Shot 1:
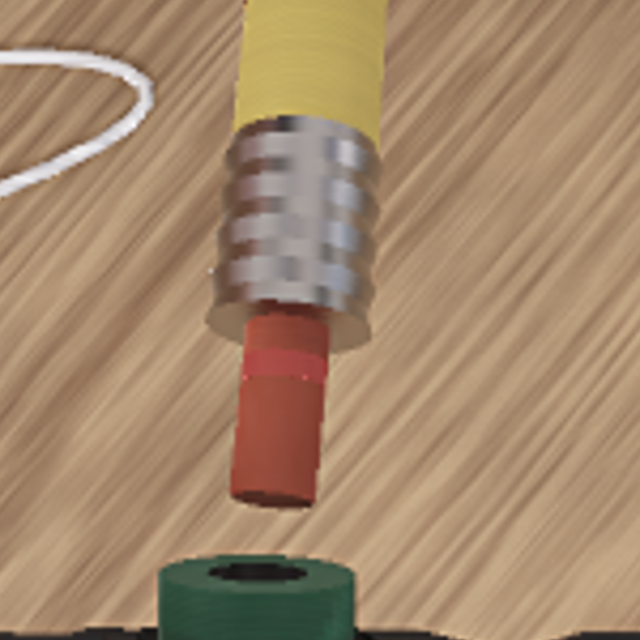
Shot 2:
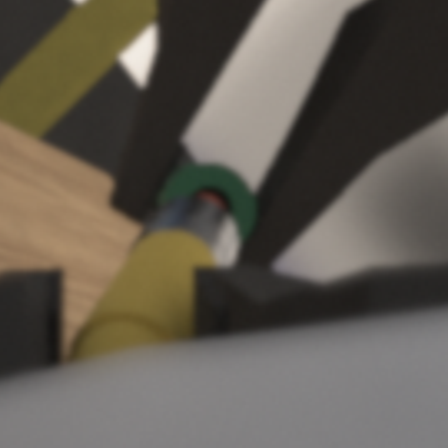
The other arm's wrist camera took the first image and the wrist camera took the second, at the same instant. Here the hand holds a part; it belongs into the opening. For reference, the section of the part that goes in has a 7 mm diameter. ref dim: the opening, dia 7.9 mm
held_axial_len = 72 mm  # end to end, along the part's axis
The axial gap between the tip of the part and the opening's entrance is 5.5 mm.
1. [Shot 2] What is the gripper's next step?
Tilt the part's rear end 14.8 degrees right and 12.7 degrees up in the image, pivoting on its leading end. Move the part 2 mm right and 1 mm up in the image. Then guide it straight in.
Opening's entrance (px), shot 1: (258, 572)
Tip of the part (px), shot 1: (272, 500)
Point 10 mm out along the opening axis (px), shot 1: (260, 445)
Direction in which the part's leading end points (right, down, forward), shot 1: [-0.11, 0.98, -0.18]
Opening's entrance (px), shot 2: (209, 209)
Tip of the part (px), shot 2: (203, 214)
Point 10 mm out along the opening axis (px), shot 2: (218, 211)
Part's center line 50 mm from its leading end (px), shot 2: (144, 329)
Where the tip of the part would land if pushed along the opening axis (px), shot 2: (199, 213)
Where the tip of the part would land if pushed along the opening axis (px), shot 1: (270, 568)
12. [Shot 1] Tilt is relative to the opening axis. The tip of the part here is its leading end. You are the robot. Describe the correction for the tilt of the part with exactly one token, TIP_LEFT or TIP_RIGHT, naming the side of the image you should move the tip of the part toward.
TIP_RIGHT
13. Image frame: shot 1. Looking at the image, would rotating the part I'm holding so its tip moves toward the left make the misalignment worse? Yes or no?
Yes
